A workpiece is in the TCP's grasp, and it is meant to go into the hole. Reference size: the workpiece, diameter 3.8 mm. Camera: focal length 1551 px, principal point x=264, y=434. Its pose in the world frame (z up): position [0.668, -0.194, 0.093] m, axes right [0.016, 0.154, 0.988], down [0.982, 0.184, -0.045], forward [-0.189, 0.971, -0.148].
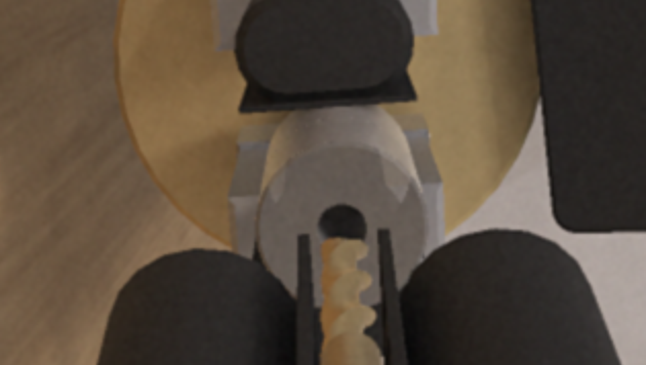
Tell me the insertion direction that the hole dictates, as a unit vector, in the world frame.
[-0.52, 0.85, -0.09]
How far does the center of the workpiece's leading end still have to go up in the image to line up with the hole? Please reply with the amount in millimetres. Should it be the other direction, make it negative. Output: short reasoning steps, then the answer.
Leading end at x=344, y=249, hole at x=341, y=228
Gap along the axis ≈ 22.1 mm
Pushed straight in, it lands at x=341, y=193
Its miss has a component of 35.5 px up in the image
Scale that way ≈ 10.45 px/mm
Offset = 35.5 / 10.45 = 3.4 mm
Final answer: -3.4
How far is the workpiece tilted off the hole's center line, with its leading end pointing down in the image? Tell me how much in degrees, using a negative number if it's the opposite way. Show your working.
Leading end at x=344, y=249
20 mm back along its center line: x=348, y=318
If it were straight, that would be at x=348, y=318
The difference has a component of 0.0 px down in the image
At about 14.03 px/mm, that's 0.0 / 14.03 = 0.0 mm
Its rear end leans asin(0.0 / 20) = 0° that way
Final answer: 0
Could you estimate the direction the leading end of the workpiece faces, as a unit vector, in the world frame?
[-0.52, 0.85, -0.09]
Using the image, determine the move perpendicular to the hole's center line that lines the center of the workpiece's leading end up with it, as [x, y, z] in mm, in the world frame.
[2.9, 1.8, -0.2]
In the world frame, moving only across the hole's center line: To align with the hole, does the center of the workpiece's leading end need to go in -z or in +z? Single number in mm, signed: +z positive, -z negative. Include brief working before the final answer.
Move right ≈ 0.1 mm, along [0.03, 0.12, 0.99]
Move down in the image ≈ 3.4 mm, along [0.85, 0.51, -0.09]
z: 0.1 × 0.99 + 3.4 × -0.09 = -0.2 mm
Final answer: -0.2
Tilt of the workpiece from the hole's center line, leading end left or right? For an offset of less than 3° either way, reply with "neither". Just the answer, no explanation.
neither
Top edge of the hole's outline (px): x=342, y=204
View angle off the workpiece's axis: 14°
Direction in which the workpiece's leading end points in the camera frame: [0.03, -0.35, 0.94]
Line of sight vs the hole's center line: 13°
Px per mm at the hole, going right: 10.6
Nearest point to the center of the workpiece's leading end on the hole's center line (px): x=345, y=290
